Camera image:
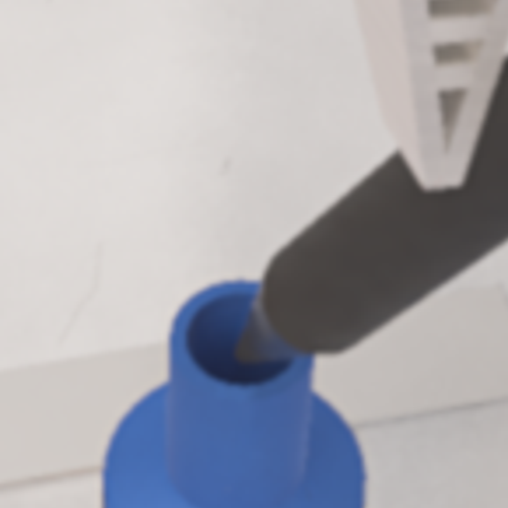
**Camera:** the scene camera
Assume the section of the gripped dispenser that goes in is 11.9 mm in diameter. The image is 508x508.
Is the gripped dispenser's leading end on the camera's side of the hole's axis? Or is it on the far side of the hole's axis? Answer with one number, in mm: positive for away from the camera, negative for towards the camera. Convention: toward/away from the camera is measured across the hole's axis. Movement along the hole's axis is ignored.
-2.4
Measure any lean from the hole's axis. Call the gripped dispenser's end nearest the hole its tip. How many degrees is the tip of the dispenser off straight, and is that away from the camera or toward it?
20°, away from the camera
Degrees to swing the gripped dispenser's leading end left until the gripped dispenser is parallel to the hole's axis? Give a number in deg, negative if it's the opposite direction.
-17
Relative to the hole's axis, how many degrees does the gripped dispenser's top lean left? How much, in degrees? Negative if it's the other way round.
-17
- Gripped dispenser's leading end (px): (244,353)
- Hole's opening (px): (242,339)
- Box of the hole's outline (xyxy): [185, 292, 299, 386]
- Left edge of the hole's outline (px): (185,335)
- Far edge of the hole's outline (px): (245,292)
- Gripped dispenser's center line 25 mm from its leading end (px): (318,296)
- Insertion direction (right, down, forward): [0.01, 0.58, 0.82]
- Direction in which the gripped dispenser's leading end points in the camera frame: [-0.26, 0.24, 0.94]
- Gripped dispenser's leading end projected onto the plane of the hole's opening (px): (244,356)
